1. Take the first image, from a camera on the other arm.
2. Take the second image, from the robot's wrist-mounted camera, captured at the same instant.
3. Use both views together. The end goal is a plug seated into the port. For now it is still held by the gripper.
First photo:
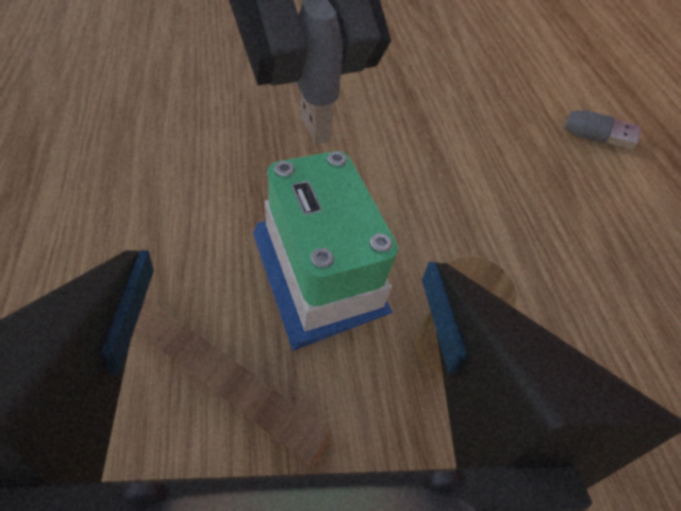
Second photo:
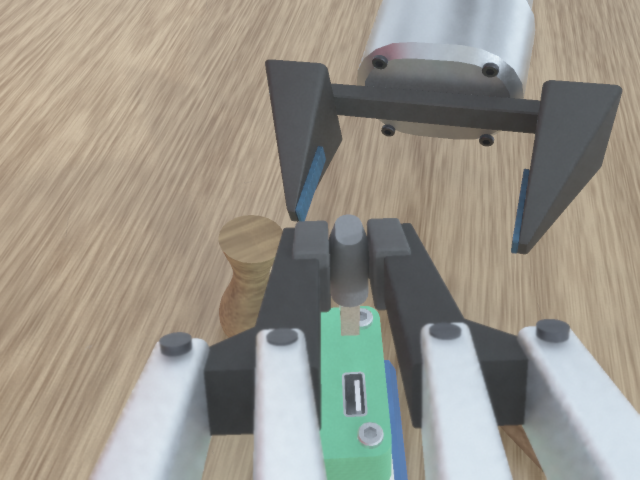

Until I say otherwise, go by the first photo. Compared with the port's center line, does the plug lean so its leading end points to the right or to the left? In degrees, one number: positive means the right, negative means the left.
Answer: +2
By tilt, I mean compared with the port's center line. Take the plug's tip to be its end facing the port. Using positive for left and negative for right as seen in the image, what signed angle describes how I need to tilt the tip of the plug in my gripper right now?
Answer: 2°
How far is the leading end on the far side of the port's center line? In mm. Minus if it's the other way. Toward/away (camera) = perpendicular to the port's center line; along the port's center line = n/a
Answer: -3.3
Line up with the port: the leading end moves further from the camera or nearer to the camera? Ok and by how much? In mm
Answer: 3.3 mm further
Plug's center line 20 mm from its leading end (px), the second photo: [348, 262]
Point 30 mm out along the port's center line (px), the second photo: [349, 329]
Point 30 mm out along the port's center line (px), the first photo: [311, 122]
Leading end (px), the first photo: [315, 128]
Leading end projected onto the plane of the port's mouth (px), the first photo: [309, 205]
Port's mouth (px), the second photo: [354, 393]
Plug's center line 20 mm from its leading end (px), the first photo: [317, 57]
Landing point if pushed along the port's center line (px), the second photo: [354, 382]
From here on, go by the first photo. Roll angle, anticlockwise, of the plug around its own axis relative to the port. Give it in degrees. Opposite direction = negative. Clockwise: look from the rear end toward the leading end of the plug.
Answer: 0
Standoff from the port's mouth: 30.8 mm
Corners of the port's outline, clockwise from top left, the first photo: [293, 185], [307, 182], [320, 210], [305, 213]
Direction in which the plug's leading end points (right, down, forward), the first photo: [-0.07, 0.55, 0.83]
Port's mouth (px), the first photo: [306, 197]
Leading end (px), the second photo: [349, 316]
